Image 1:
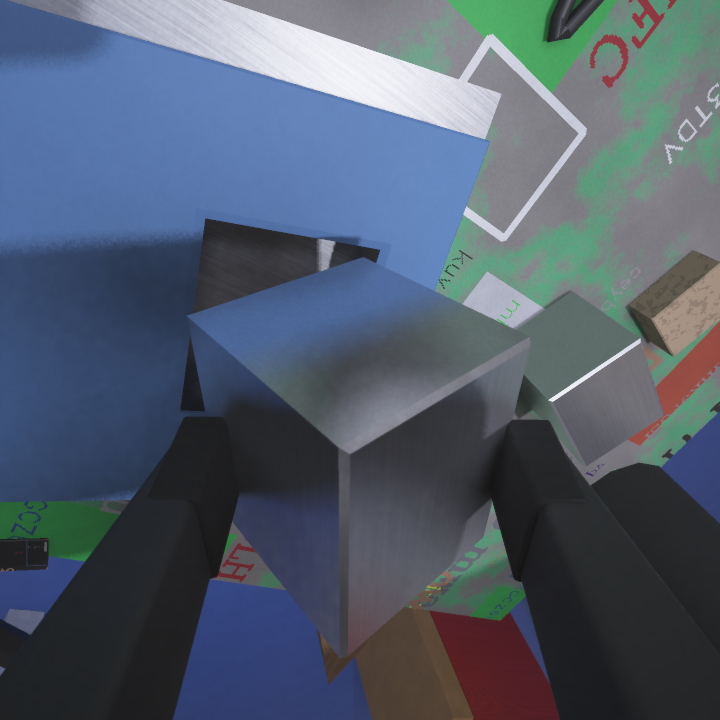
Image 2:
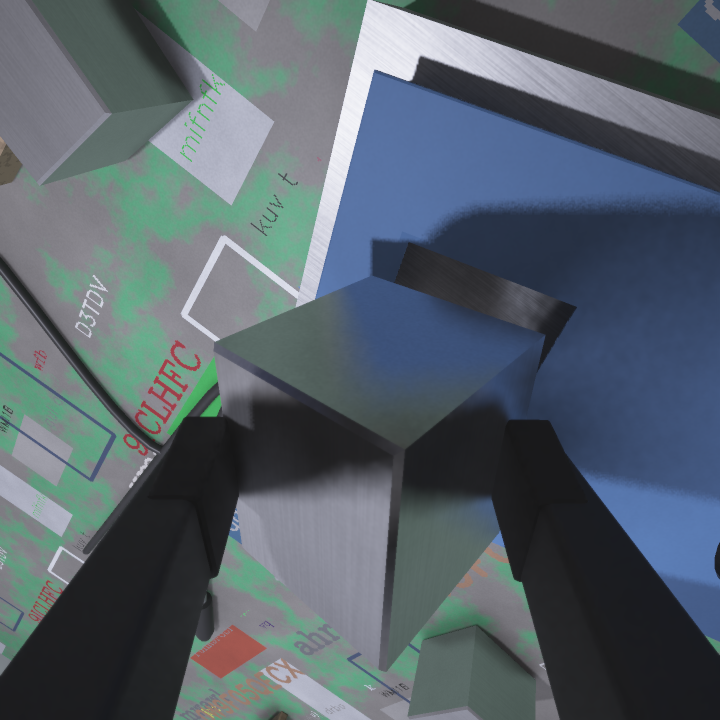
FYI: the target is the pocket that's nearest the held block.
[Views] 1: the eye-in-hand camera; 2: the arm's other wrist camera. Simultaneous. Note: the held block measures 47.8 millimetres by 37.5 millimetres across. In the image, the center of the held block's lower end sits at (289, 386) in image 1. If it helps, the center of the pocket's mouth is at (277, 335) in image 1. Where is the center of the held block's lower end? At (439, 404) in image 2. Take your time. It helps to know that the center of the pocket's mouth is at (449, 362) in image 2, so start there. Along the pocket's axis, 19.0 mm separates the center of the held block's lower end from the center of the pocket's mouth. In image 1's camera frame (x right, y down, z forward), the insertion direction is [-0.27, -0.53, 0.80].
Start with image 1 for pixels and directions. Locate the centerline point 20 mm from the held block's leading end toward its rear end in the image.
(351, 438)
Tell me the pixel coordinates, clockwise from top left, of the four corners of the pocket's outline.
(205, 219), (381, 251), (329, 420), (179, 414)
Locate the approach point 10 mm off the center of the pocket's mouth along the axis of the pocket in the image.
(283, 358)
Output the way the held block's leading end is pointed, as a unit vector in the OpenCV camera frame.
[-0.65, -0.44, 0.62]
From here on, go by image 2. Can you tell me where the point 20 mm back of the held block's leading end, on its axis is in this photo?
(378, 450)
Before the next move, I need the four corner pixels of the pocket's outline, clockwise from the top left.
(407, 243), (577, 308), (483, 461), (350, 404)
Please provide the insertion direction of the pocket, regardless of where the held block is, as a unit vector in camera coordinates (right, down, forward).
[0.29, -0.50, 0.81]
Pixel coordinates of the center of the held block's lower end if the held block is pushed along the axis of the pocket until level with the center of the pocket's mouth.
(451, 358)
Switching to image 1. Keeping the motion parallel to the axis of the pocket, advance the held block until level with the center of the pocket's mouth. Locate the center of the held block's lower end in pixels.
(276, 340)
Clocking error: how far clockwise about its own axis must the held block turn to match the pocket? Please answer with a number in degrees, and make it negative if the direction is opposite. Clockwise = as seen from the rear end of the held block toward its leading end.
16
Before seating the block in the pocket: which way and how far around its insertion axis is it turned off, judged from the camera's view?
counterclockwise 16°
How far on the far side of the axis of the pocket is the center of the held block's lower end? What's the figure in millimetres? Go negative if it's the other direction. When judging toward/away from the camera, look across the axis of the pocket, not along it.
1.2
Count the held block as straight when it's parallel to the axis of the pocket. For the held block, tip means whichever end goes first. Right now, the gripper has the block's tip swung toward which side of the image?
Left
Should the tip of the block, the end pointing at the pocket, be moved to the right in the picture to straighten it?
Yes
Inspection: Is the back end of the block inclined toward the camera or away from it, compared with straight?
The back end is inclined 6° away from the camera.
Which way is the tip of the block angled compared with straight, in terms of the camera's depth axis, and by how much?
Toward the camera, 6°
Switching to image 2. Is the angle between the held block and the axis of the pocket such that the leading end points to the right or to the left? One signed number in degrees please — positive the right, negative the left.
25
